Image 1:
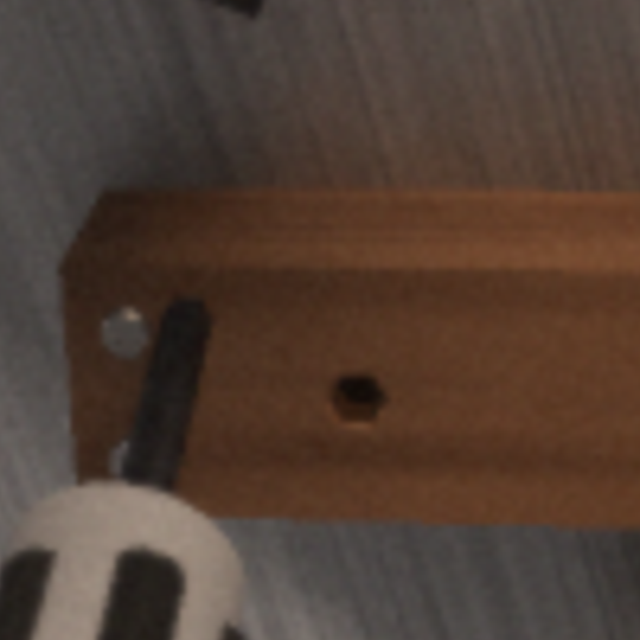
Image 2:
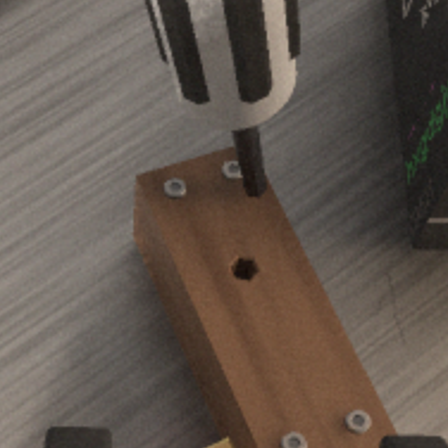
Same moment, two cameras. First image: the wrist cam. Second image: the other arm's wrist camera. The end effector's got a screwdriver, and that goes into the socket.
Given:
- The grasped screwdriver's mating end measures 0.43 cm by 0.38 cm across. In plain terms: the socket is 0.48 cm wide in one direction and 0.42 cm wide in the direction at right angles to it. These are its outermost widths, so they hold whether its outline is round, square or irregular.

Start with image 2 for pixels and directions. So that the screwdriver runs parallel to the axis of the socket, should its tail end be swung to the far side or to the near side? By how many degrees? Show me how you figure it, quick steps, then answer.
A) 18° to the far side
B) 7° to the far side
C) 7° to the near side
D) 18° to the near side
Tip at (255, 188)
30 mm back along its center line: (237, 91)
If it were straight, that would be at (283, 76)
The difference has a component of 20.4 px to the near side
At about 5.22 px/mm, that's 20.4 / 5.22 = 3.9 mm
Its tail end leans asin(3.9 / 30) = 7° that way, so its tip points to the far side
Final answer: B

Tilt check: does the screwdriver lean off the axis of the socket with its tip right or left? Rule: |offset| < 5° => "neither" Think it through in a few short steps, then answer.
Tip at (255, 188)
30 mm back along its center line: (237, 91)
If it were straight, that would be at (283, 76)
The difference has a component of 40.0 px left
At about 6.57 px/mm, that's 40.0 / 6.57 = 6.1 mm
Its tail end leans asin(6.1 / 30) = 12° that way, so its tip points right
Final answer: Right

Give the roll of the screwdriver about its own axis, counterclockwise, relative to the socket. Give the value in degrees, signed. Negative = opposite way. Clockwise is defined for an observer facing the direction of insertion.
-5

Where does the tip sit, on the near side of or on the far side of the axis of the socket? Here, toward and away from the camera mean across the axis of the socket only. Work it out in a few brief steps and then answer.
Image 2: tip at (255, 188), socket at (243, 268)
Image 1: tip at (188, 315), socket at (356, 402)
Let g be the gap along the axis, d the offset away from image 2's camera, and s the offset to the right in image 2
s ≈ -1.4 mm
In image 2 it looks 14.4 mm out along the axis: 0.51 g + 0.86 d + 0.01 s = 14.4
In image 1 it looks -4.1 mm out along the axis: 0.39 g - 0.37 d - 0.84 s = -4.1
Solving: g = 1.5 mm, d = 15.9 mm
Final answer: Far side

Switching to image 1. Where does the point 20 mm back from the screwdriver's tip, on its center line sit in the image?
(151, 466)

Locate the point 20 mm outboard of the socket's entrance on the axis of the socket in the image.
(334, 503)

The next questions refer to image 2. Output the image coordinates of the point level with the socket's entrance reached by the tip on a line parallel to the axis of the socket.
(254, 193)

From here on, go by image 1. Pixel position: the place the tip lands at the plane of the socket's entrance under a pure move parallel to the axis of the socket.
(191, 309)

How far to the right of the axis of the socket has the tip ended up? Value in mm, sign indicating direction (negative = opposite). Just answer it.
-15.5

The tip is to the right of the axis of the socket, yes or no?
No
